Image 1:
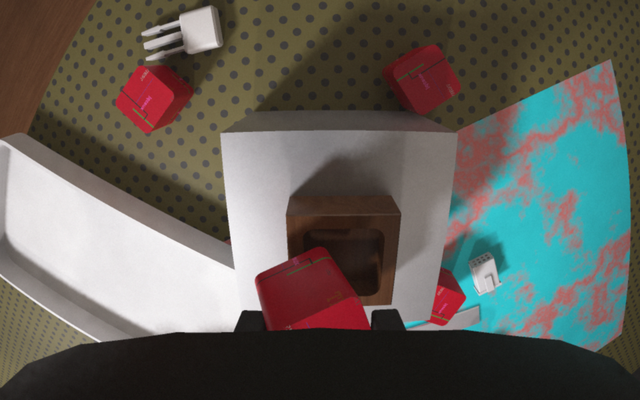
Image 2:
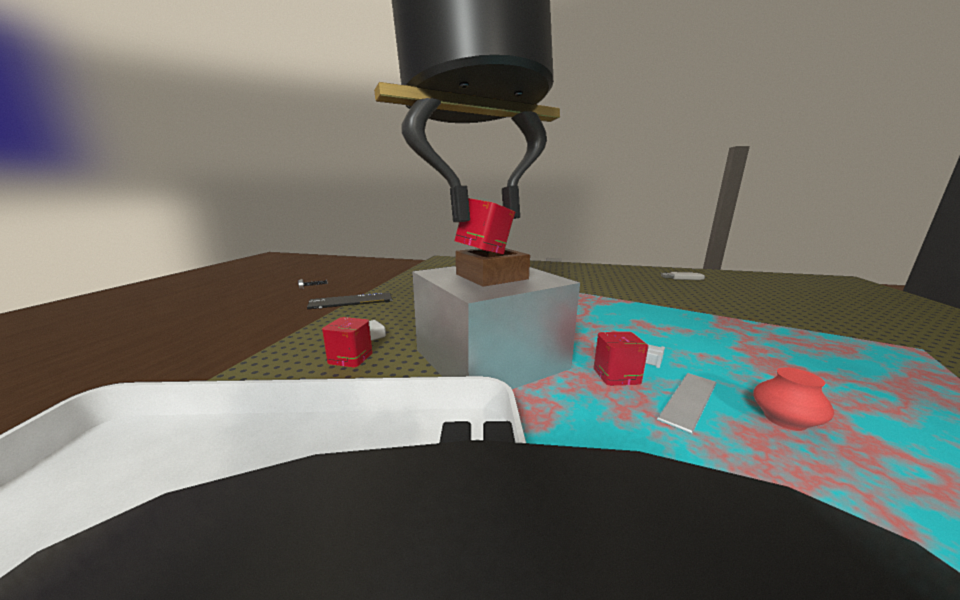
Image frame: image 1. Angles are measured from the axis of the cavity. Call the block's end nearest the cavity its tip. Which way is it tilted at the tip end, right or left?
left

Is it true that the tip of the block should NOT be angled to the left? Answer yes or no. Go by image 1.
yes

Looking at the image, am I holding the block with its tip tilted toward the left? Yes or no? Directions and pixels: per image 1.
Yes

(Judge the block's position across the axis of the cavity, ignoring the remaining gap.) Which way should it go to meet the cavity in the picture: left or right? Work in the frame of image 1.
Right

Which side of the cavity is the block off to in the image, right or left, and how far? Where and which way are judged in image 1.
Left, 13 mm

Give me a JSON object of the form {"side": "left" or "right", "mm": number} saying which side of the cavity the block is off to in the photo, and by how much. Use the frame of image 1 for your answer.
{"side": "left", "mm": 13}

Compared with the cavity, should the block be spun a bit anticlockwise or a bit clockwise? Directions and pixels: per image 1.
clockwise

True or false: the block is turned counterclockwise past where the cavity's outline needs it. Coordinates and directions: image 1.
True

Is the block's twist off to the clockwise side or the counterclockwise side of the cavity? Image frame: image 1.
counterclockwise

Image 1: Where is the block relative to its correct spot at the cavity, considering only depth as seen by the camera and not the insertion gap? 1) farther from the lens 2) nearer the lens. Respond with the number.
1

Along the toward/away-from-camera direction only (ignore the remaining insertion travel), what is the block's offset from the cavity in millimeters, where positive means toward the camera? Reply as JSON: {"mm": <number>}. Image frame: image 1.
{"mm": -6}

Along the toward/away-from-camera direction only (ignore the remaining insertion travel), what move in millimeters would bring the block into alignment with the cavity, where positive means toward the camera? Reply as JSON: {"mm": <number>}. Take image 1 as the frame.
{"mm": 6}

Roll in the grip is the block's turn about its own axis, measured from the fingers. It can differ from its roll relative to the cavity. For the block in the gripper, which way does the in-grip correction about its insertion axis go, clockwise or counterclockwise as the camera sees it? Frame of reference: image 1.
clockwise
